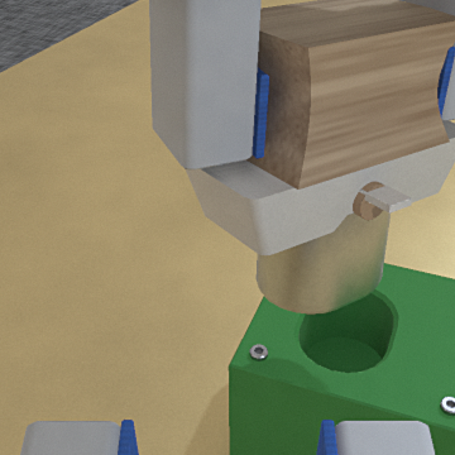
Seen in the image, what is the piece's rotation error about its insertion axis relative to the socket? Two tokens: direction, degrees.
clockwise 34

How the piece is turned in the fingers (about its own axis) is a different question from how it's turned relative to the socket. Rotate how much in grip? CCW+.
-11°

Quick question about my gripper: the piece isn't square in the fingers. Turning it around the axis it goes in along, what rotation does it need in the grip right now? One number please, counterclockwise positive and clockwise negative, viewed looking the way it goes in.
-11°

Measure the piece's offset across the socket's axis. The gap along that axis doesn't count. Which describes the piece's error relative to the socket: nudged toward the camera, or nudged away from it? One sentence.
It's nudged toward the camera.

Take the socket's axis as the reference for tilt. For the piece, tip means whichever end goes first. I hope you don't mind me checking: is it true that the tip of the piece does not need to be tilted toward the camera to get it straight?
Yes

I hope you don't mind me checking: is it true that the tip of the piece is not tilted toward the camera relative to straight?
No

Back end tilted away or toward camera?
away

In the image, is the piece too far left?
Yes

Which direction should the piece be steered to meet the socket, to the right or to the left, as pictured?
It should be steered to the right.

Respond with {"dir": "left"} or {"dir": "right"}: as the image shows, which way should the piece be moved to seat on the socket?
{"dir": "right"}
